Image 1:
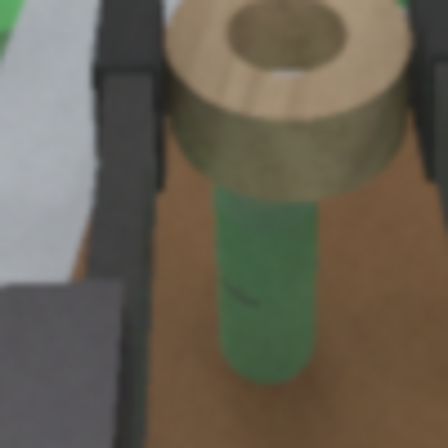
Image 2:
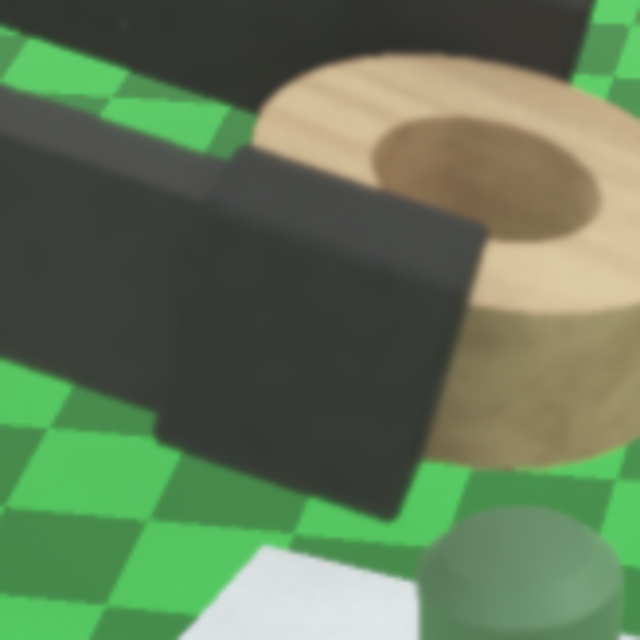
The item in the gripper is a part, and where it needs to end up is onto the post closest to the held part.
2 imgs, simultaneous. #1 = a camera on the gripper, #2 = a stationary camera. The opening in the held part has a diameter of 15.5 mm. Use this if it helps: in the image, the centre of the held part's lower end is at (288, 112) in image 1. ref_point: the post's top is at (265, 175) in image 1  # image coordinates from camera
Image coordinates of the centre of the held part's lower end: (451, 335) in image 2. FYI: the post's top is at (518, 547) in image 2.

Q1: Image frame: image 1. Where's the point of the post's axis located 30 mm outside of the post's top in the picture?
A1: (263, 29)
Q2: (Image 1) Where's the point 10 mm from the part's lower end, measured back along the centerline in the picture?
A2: (287, 47)
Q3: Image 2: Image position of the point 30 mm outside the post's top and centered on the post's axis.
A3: (512, 167)
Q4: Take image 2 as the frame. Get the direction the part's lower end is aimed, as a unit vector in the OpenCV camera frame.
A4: [-0.20, 0.77, 0.61]
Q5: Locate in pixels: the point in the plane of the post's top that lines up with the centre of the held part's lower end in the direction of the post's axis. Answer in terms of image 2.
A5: (458, 564)
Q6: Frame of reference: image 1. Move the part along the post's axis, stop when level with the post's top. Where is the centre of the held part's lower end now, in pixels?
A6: (288, 200)
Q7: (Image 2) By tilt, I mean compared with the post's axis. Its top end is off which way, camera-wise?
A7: Toward the camera.
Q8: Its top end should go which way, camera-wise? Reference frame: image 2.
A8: Away from the camera.
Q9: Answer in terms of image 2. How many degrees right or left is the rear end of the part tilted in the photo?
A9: 12° right.
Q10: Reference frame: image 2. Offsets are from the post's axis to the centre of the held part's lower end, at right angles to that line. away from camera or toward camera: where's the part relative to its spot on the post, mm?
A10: toward camera, 2 mm
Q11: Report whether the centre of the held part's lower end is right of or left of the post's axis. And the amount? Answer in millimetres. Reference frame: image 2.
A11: left, 4 mm
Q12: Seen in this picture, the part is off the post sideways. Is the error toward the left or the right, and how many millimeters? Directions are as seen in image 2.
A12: Toward the left, 4 mm
